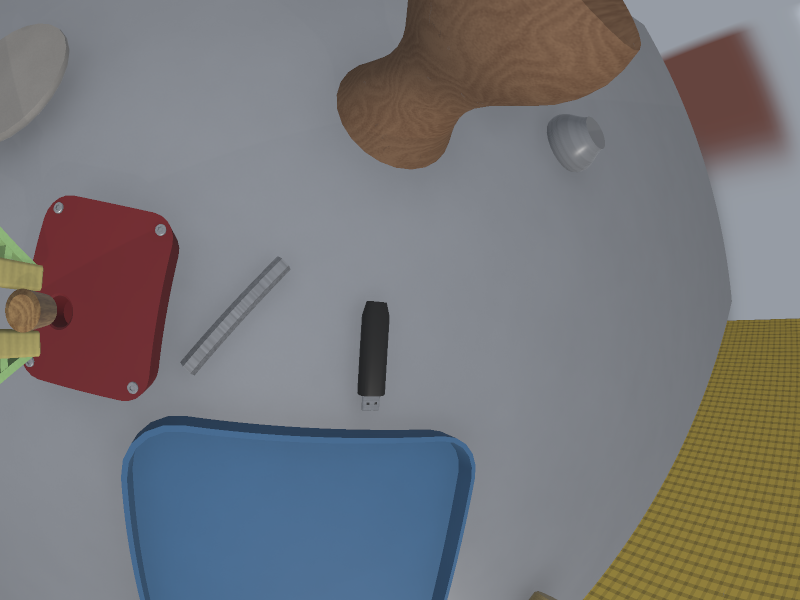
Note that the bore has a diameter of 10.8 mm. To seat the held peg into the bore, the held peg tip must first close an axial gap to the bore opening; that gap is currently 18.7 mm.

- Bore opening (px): (58, 311)
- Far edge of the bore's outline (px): (46, 310)
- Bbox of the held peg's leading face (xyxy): [34, 298, 53, 321]
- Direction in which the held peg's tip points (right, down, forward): [-0.73, 0.02, 0.68]
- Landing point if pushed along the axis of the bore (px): (67, 311)

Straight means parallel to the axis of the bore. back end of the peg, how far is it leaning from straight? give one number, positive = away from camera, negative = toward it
-18.9°

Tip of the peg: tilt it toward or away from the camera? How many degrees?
Toward, 18.9°

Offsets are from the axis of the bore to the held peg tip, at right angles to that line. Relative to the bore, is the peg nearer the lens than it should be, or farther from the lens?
Nearer

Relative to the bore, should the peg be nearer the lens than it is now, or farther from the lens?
Farther

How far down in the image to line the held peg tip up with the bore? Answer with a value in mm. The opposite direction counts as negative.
0.2
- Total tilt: 19.0°
